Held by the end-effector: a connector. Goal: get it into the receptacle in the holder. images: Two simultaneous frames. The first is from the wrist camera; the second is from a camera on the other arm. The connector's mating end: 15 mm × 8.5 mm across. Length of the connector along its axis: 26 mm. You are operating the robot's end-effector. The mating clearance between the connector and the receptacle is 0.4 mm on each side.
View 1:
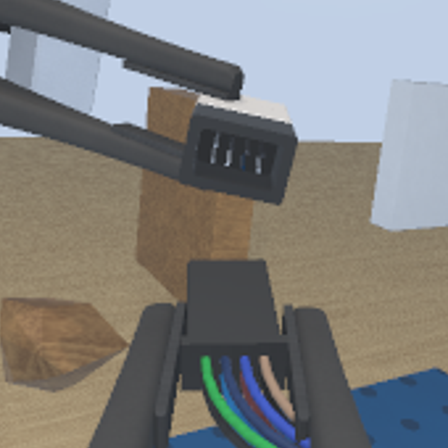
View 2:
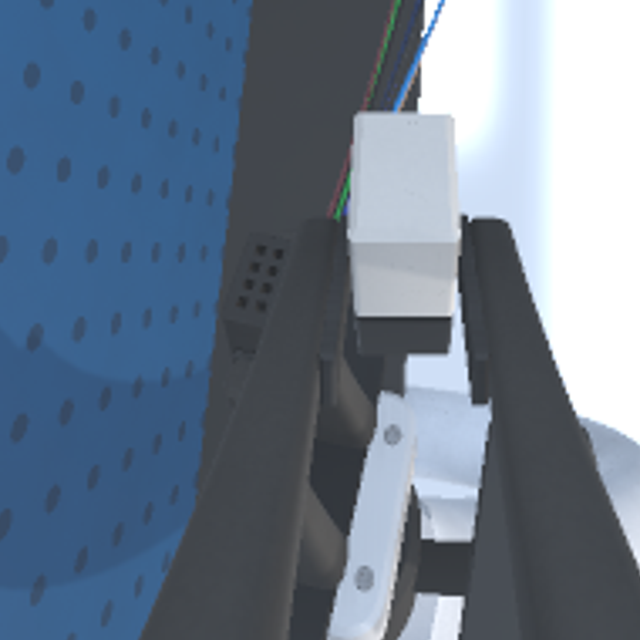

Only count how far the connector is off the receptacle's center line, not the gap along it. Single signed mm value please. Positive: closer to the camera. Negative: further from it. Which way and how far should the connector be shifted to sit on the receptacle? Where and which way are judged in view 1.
23.3

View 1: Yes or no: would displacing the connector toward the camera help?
Yes

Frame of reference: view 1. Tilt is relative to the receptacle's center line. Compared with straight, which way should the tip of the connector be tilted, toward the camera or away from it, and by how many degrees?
Away from the camera, 5°

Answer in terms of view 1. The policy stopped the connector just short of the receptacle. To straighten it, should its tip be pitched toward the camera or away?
Its tip should be pitched away from the camera.

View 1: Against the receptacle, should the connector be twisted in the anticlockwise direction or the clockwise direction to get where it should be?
clockwise

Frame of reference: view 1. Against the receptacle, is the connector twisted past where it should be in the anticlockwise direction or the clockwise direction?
anticlockwise

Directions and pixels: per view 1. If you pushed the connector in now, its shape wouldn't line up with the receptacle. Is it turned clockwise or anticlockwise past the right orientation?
It's turned anticlockwise past it.

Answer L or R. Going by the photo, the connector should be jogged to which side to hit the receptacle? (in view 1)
R

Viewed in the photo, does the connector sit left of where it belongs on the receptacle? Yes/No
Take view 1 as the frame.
Yes

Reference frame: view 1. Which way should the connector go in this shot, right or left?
It should go right.

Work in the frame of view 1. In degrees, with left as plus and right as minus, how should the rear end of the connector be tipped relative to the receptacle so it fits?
+4°

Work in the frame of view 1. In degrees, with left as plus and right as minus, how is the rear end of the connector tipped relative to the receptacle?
-4°
